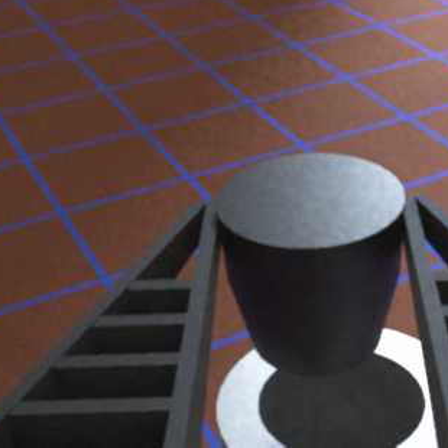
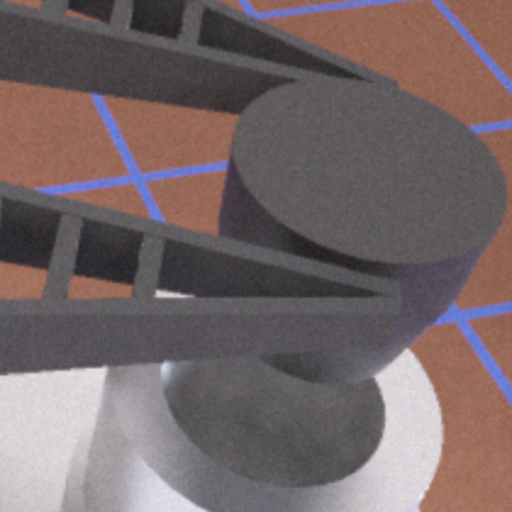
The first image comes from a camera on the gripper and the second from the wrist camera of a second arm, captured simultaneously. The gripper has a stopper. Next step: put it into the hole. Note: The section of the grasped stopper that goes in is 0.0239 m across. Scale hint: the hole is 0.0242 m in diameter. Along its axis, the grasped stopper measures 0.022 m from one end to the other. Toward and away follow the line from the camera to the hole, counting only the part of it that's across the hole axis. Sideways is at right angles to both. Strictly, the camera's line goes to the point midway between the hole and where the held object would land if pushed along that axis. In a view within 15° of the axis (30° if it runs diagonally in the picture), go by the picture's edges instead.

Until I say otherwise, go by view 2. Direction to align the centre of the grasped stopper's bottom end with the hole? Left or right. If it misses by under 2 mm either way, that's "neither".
neither

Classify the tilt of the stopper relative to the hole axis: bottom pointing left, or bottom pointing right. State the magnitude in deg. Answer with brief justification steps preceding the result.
Bottom at (312, 314)
20 mm back along its center line: (361, 180)
If it were straight, that would be at (361, 182)
The difference has a component of 0.9 px left
At about 11.05 px/mm, that's 0.9 / 11.05 = 0.1 mm
Its back end leans asin(0.1 / 20) = 0° that way
Final answer: 0°
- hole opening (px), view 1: (341, 400)
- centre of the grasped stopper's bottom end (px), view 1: (316, 334)
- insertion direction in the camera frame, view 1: [0.04, 0.93, 0.37]
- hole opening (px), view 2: (272, 391)
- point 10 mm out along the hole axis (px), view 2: (293, 334)
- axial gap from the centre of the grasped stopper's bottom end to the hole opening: 10.2 mm
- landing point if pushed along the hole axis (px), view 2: (290, 372)
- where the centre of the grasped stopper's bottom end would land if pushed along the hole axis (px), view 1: (319, 392)

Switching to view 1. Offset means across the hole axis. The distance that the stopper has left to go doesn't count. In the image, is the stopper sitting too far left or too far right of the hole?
Left

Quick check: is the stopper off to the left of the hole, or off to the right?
It's off to the left.
